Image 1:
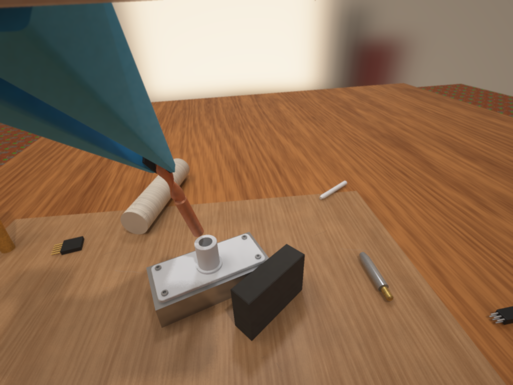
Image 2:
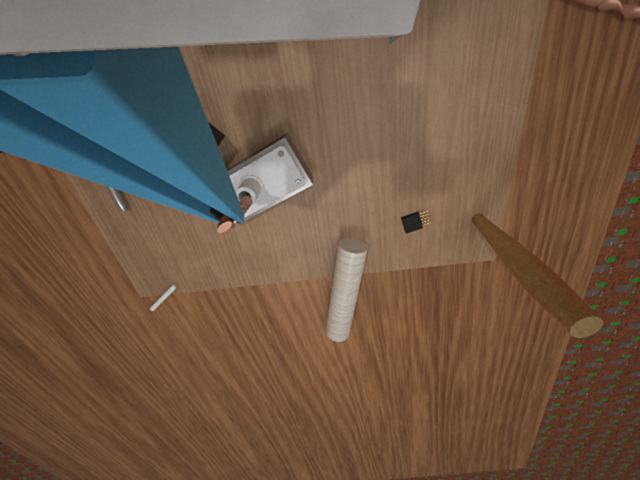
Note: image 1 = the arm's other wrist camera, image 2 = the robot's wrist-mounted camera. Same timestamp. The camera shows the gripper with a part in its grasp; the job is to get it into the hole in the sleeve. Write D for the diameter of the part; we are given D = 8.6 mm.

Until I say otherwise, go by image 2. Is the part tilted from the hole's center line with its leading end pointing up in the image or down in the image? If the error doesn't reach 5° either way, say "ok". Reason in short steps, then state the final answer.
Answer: Leading end at (247, 201)
50 mm back along its center line: (236, 213)
If it were straight, that would be at (228, 232)
The difference has a component of 17.6 px up in the image
At about 1.44 px/mm, that's 17.6 / 1.44 = 12.2 mm
Its tail end leans asin(12.2 / 50) = 14° that way, so its leading end points down in the image
Answer: Down
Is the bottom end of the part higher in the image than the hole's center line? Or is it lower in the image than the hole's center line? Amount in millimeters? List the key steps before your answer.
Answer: Leading end at (247, 201), hole at (245, 197)
Gap along the axis ≈ 9.2 mm
Pushed straight in, it lands at (249, 196)
Its miss has a component of 0.3 px up in the image
Scale that way ≈ 1.17 px/mm
Offset = 0.3 / 1.17 = 0.3 mm
Answer: 0.3 mm higher
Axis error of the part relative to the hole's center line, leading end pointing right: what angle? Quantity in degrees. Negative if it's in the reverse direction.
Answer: -8
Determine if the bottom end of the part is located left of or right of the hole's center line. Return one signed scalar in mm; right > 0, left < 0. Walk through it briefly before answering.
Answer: Leading end at (247, 201), hole at (245, 197)
Gap along the axis ≈ 9.2 mm
Pushed straight in, it lands at (249, 196)
Its miss has a component of 4.8 px right
Scale that way ≈ 1.23 px/mm
Offset = 4.8 / 1.23 = 3.9 mm
Answer: 3.9
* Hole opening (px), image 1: (205, 241)
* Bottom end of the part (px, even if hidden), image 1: (198, 233)
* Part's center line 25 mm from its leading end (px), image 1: (187, 212)
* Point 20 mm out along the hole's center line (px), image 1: (201, 221)
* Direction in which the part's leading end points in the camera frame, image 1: [0.18, 0.68, 0.71]
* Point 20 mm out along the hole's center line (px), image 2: (238, 207)
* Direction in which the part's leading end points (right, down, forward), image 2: [-0.13, -0.29, 0.95]
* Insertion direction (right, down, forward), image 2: [0.00, -0.52, 0.85]
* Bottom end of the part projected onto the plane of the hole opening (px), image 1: (200, 242)
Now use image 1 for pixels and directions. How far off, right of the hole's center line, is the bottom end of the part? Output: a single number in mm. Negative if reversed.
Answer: -3.8
